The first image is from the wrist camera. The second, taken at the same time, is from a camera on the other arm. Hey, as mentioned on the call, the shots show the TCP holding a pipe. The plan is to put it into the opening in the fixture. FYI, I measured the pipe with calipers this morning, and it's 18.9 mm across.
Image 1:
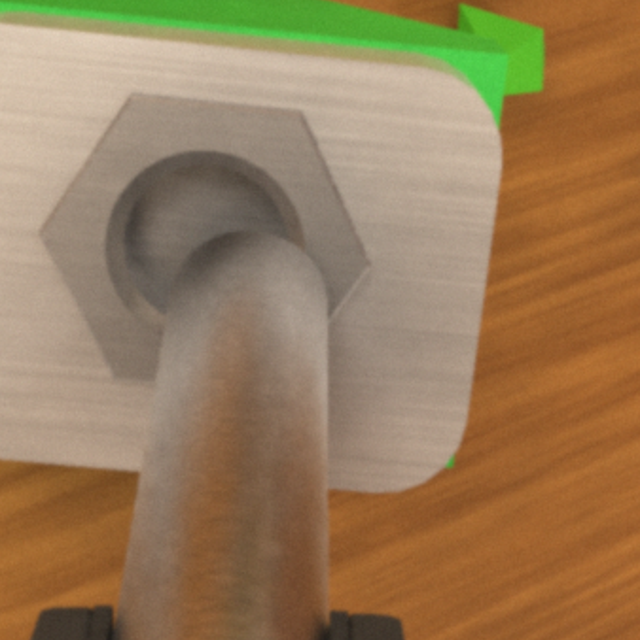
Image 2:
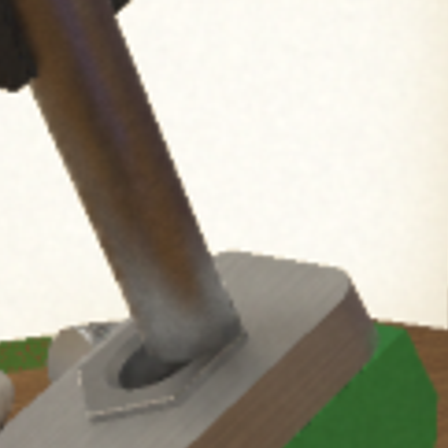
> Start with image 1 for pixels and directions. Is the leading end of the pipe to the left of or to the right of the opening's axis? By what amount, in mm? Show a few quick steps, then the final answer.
Leading end at (248, 303), opening at (205, 251)
Gap along the axis ≈ 2.0 mm
Pushed straight in, it lands at (249, 299)
Its miss has a component of 42.8 px right
Scale that way ≈ 8.31 px/mm
Offset = 42.8 / 8.31 = 5.2 mm
Answer: 5.2 mm right
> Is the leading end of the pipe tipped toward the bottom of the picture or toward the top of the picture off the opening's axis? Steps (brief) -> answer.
Leading end at (248, 303)
50 mm back along its center line: (230, 531)
If it were straight, that would be at (232, 438)
The difference has a component of 96.3 px toward the bottom of the picture
At about 9.85 px/mm, that's 96.3 / 9.85 = 9.8 mm
Its rear end leans asin(9.8 / 50) = 11° that way, so its leading end points toward the top of the picture
Answer: up
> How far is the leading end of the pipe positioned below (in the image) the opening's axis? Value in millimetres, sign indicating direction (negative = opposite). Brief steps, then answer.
Leading end at (248, 303), opening at (205, 251)
Gap along the axis ≈ 2.0 mm
Pushed straight in, it lands at (249, 299)
Its miss has a component of 48.4 px toward the bottom of the picture
Scale that way ≈ 8.15 px/mm
Offset = 48.4 / 8.15 = 5.9 mm
Answer: 5.9
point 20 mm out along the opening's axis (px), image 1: (195, 292)
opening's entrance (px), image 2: (158, 350)
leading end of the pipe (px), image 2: (189, 328)
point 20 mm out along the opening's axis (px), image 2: (112, 271)
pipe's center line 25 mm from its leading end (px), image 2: (148, 231)
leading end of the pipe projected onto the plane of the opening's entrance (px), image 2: (193, 336)
